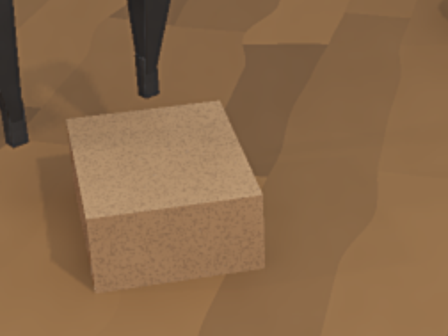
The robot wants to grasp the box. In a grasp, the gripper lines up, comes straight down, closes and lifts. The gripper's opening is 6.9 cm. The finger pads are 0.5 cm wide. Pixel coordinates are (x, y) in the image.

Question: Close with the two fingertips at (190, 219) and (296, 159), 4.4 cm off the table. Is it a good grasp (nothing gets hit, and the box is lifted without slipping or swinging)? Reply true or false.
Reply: false
